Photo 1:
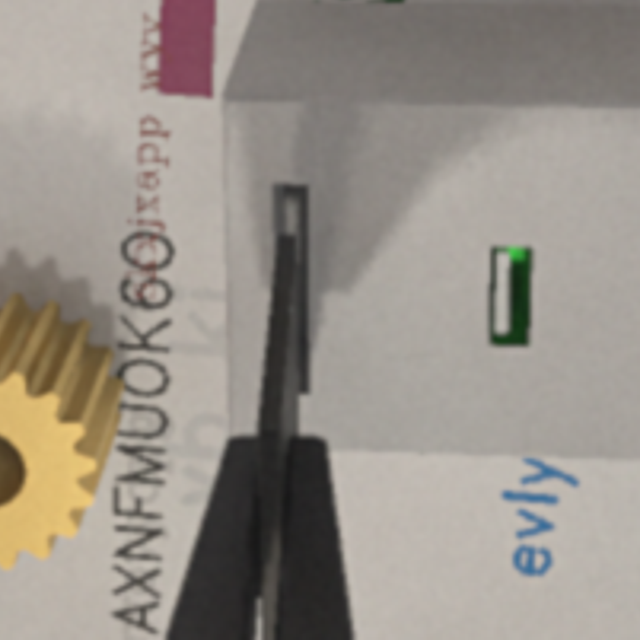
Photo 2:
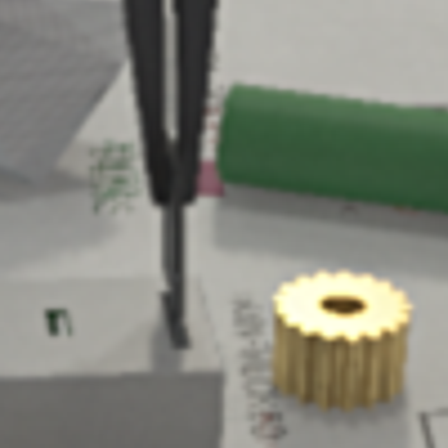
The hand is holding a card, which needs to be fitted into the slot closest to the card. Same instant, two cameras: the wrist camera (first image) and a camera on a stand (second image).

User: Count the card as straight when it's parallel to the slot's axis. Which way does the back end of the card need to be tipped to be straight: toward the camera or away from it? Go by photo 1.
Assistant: The back end needs to be tipped toward the camera.
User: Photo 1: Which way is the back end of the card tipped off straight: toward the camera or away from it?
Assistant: The back end is tipped away from the camera.
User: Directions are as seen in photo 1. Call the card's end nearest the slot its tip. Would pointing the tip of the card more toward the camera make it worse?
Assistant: Yes
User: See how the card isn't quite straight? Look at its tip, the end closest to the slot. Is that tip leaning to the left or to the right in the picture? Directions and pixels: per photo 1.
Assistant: Left
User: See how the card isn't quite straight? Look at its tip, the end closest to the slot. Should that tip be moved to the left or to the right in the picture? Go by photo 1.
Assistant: Right
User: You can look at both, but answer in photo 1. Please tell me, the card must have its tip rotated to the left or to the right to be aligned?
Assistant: To the right.
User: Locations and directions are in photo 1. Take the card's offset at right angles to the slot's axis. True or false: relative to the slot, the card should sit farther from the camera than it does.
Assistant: False
